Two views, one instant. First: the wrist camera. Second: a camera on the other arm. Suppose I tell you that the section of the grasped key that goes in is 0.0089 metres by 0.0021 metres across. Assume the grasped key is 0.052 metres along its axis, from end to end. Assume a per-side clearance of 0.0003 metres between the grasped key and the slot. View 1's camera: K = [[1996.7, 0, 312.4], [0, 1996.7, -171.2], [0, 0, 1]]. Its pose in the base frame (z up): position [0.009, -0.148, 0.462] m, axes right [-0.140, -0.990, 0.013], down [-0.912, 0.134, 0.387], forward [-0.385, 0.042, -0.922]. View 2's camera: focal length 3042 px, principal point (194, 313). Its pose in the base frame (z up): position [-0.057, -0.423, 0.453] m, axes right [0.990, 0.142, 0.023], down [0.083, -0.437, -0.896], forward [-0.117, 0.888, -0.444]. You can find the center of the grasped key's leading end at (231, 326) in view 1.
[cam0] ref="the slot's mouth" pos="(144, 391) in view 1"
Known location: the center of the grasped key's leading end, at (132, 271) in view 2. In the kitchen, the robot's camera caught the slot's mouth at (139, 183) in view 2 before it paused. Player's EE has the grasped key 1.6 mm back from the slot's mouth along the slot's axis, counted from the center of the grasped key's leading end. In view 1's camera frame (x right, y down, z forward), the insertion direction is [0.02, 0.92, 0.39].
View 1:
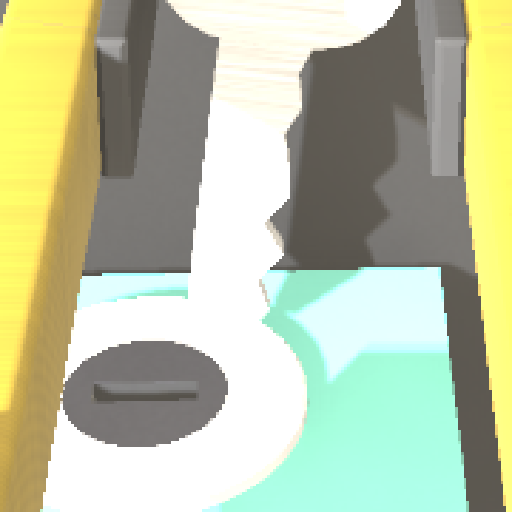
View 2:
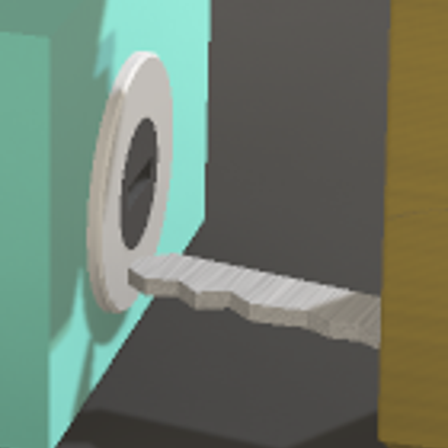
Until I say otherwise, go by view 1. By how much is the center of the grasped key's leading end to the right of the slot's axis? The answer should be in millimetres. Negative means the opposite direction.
8.2
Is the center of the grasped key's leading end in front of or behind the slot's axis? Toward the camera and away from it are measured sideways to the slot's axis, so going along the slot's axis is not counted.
Behind
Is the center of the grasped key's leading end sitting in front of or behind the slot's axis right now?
Behind
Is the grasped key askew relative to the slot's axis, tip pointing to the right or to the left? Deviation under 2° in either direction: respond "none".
Left
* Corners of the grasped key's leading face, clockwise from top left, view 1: (217, 318), (246, 321), (245, 335), (216, 332)
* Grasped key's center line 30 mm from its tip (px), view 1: (270, 42)
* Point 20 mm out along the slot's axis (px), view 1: (133, 202)
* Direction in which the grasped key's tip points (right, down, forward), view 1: [-0.13, 0.92, 0.38]
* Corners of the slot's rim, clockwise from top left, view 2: (150, 156), (150, 178), (126, 211), (127, 189)
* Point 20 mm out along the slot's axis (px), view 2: (314, 206)
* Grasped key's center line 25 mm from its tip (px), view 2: (345, 317)
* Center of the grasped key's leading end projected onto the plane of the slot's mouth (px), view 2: (118, 269)
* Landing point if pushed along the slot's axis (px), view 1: (232, 341)
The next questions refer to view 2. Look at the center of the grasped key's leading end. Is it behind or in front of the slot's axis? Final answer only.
In front
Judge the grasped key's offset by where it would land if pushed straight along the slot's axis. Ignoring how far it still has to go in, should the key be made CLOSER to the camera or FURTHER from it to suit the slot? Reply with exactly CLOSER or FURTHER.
FURTHER
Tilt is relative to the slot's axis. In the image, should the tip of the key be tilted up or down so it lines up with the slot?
down
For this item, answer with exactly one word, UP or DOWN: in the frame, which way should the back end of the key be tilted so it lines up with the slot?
UP
